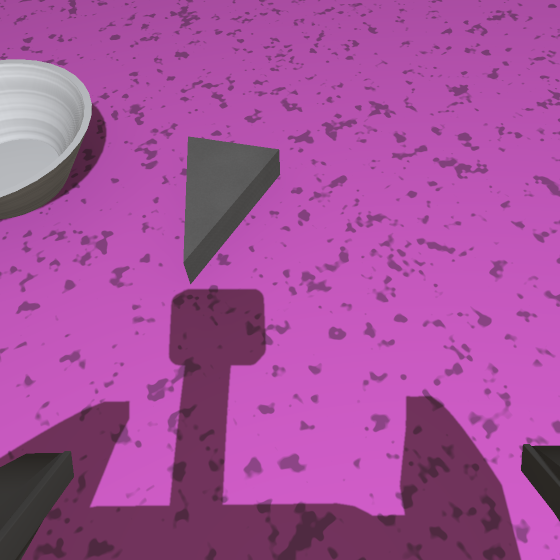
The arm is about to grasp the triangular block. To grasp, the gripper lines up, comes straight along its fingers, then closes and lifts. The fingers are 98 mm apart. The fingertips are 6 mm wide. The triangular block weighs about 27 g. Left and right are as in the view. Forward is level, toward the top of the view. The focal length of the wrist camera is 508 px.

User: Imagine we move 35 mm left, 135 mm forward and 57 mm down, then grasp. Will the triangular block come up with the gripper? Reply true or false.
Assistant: false

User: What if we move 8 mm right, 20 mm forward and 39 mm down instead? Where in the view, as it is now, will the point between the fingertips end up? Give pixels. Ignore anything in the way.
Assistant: [319, 422]

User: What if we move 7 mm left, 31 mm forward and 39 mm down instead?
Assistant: [272, 390]
